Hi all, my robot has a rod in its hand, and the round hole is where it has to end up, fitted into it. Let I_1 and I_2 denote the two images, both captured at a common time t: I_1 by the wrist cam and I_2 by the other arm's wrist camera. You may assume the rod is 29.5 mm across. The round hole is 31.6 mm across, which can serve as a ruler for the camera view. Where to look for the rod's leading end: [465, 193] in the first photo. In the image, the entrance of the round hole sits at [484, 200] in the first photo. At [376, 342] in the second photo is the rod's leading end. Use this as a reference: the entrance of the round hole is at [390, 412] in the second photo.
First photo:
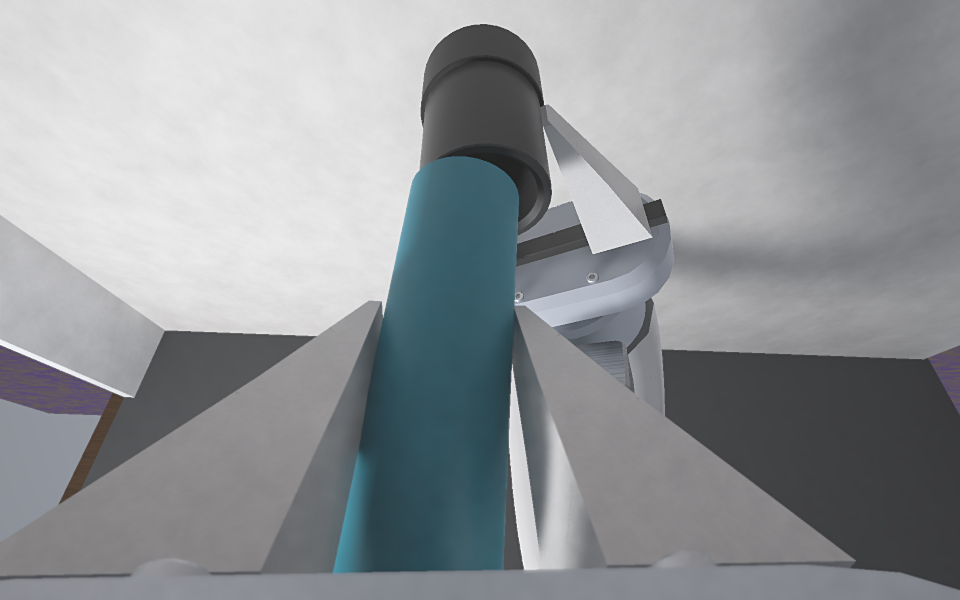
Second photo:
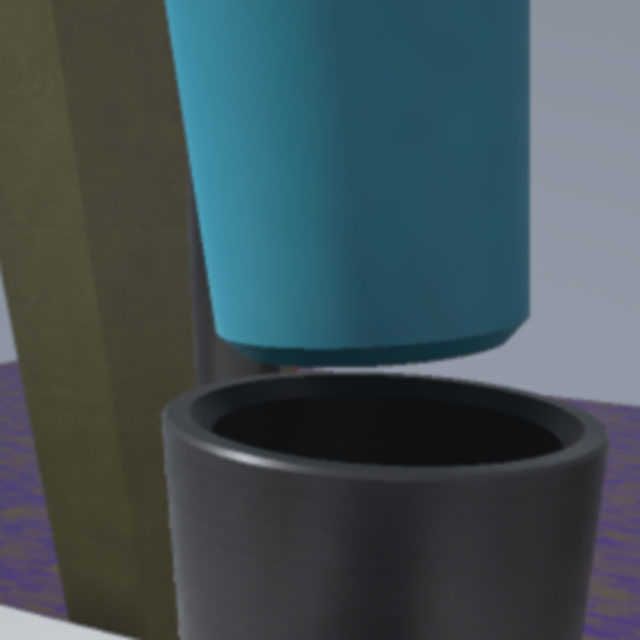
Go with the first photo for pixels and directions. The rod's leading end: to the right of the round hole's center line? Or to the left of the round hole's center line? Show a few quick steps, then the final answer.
Tip at [465, 193], round hole at [484, 200]
Gap along the axis ≈ 4.6 mm
Pushed straight in, it lands at [465, 181]
Its miss has a component of 18.9 px to the left
Scale that way ≈ 3.46 px/mm
Offset = 18.9 / 3.46 = 5.5 mm
Final answer: left

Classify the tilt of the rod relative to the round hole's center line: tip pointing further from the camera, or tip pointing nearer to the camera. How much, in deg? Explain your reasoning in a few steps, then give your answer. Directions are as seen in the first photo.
If it were straight, the rod would be seen about 44° from end-on
It's seen about 47° from end-on
Its back end leans 47 - 44 = 3° further from the camera, so its tip points nearer to the camera
Final answer: nearer, 3°

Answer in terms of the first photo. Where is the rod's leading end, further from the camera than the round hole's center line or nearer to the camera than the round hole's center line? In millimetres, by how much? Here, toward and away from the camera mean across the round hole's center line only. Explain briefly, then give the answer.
The first photo: tip at [465, 193], round hole at [484, 200]
The second photo: tip at [376, 342], round hole at [390, 412]
Let g be the gap along the axis, d the offset away from the first photo's camera, and s the offset to the right in the first photo
s ≈ -5.5 mm
In the first photo it looks -2.2 mm out along the axis: 0.71 g + 0.71 d + 0.02 s = -2.2
In the second photo it looks 6.4 mm out along the axis: 0.98 g - 0.19 d - 0.1 s = 6.4
Solving: g = 4.5 mm, d = -7.5 mm
Final answer: nearer, 7.5 mm
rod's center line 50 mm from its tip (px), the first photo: [443, 366]
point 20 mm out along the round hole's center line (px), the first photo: [485, 254]
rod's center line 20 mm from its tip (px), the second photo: [357, 97]
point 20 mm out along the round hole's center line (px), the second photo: [397, 159]
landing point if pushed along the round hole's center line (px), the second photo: [375, 391]
